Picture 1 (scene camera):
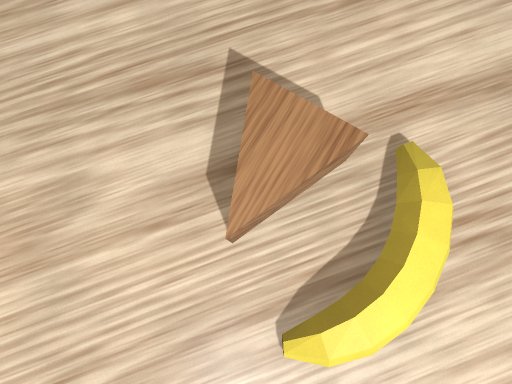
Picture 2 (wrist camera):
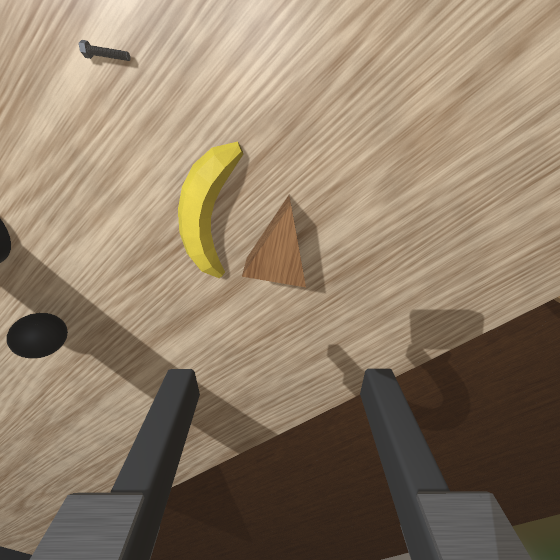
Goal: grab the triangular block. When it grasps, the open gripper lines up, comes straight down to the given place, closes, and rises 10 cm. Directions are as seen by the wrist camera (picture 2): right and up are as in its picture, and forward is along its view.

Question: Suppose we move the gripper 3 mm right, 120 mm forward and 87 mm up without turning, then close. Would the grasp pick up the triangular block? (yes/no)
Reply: yes

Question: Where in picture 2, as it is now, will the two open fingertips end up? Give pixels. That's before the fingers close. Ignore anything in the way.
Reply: [240, 243] and [325, 243]
